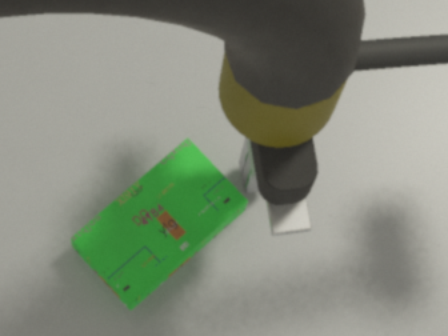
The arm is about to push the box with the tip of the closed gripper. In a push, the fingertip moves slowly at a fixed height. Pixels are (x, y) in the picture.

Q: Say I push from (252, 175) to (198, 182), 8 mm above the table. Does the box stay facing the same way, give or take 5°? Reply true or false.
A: false
